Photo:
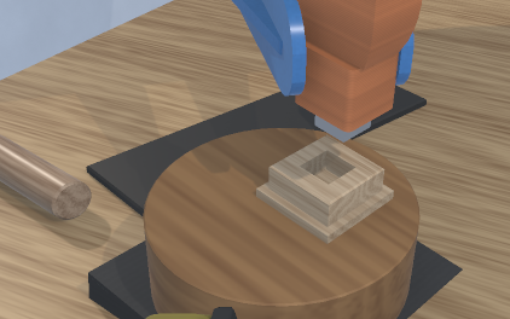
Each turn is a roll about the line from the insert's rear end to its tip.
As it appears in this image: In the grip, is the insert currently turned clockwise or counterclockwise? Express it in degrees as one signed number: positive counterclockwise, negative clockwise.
30
